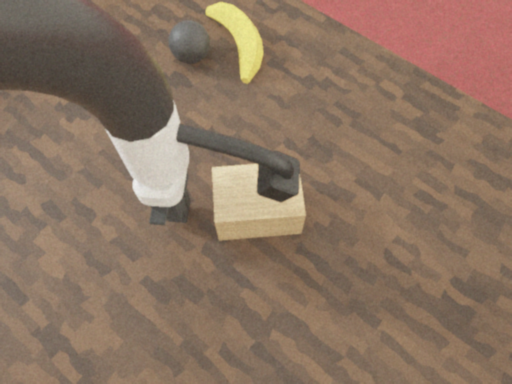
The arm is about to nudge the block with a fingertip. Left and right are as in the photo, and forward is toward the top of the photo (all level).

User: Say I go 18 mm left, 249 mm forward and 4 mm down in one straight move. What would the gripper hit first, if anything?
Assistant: The ball
